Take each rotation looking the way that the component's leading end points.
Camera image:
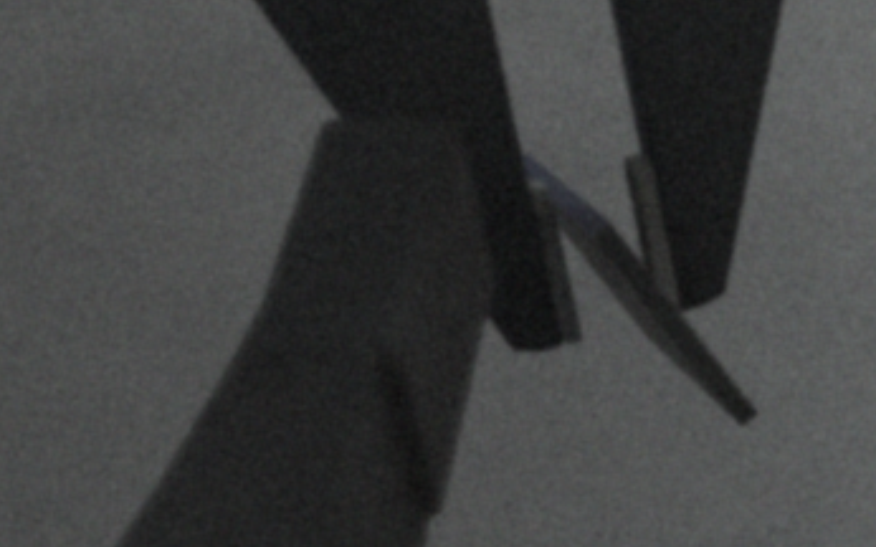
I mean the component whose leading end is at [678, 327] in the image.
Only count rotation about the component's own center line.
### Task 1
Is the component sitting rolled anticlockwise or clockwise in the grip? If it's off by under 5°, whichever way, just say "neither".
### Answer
clockwise
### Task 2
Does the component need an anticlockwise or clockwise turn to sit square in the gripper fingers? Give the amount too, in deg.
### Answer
24.8° anticlockwise
